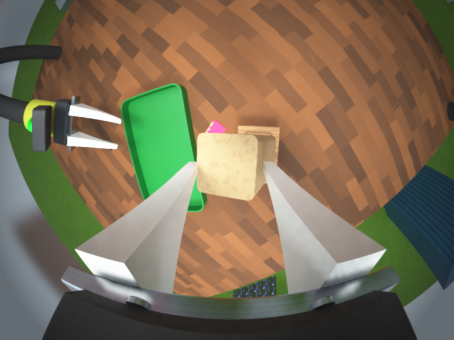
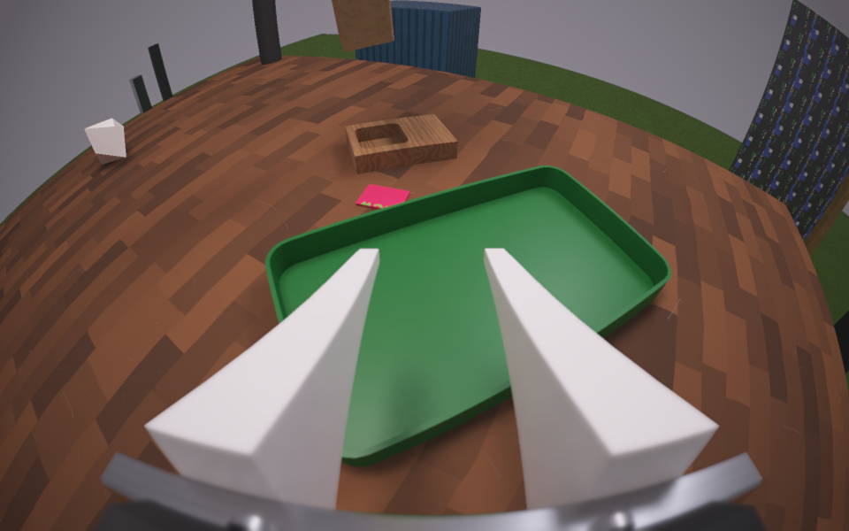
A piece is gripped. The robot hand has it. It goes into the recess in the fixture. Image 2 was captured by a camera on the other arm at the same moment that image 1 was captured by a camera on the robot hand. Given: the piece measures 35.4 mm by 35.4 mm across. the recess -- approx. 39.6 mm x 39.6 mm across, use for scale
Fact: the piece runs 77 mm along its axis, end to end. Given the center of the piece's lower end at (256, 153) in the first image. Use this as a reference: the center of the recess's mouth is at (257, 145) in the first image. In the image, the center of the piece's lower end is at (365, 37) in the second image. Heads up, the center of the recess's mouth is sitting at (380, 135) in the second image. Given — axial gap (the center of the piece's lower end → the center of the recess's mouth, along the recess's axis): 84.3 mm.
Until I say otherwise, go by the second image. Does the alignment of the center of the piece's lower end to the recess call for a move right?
yes
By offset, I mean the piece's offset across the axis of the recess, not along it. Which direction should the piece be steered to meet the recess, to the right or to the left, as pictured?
It should be steered to the right.
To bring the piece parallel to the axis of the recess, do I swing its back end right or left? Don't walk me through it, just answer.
right
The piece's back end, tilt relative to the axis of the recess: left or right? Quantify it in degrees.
left, 5.5 degrees
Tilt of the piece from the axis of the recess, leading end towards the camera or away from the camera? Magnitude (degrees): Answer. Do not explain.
away, 12.8 degrees
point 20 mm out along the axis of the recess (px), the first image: (257, 147)
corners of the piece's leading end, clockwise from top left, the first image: (239, 133), (276, 136), (273, 173), (237, 169)
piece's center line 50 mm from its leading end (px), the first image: (240, 159)
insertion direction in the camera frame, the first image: [0.19, -0.32, 0.93]
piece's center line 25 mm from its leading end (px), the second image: (360, 7)
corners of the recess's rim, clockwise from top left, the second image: (353, 129), (397, 122), (410, 141), (361, 149)
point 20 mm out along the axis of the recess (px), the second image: (379, 113)
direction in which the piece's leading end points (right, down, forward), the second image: [0.04, 0.48, 0.88]
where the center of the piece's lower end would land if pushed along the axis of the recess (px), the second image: (371, 136)
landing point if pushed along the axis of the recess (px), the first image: (258, 139)
